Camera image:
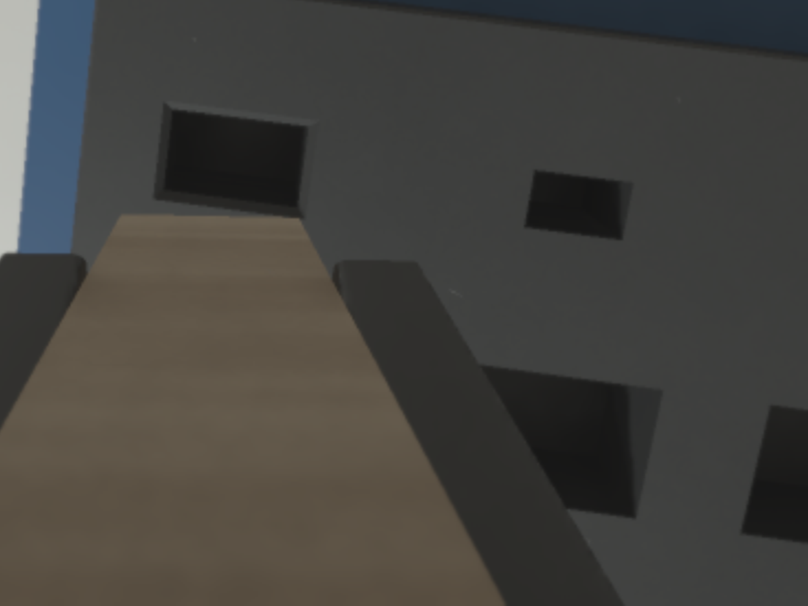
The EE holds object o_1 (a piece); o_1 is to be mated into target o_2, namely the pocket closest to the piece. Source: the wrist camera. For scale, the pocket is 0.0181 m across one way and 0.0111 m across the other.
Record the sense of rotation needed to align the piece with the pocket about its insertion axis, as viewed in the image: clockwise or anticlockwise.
clockwise

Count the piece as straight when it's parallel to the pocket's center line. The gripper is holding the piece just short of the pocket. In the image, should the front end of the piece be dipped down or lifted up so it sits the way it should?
up

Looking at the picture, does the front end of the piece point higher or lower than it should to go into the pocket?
lower

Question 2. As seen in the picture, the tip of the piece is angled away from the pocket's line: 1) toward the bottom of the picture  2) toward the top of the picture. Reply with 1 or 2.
1

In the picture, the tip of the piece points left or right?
left

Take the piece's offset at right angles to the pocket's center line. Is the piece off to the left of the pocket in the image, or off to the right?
It's off to the left.

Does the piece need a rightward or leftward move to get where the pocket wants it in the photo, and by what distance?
Rightward, 1 mm

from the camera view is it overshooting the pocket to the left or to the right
to the left
